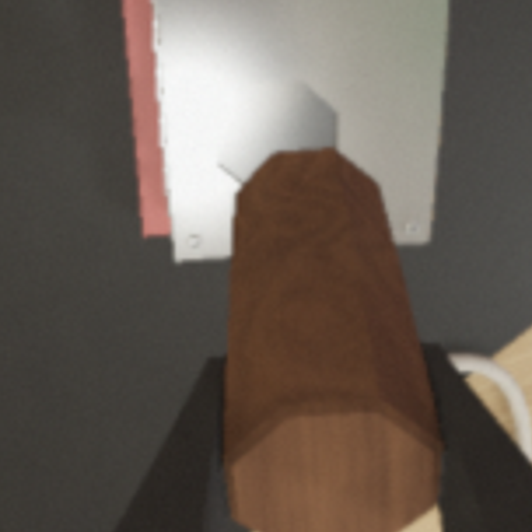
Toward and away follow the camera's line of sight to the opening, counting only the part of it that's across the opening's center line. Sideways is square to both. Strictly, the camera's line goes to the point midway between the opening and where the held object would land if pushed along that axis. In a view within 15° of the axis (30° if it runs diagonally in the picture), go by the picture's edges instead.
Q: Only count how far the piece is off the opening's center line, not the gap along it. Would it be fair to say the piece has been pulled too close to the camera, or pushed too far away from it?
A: pulled

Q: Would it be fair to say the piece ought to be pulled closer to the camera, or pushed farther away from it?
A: pushed

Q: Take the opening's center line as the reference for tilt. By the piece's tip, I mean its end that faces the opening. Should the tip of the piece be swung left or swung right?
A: It should be swung left.

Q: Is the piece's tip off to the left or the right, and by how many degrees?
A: The right, 7°
